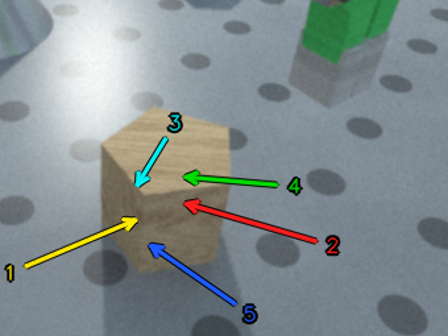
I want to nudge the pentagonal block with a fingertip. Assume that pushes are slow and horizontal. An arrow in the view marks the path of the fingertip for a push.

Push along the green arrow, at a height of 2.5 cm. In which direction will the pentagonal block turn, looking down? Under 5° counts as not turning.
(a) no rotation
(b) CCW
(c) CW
a
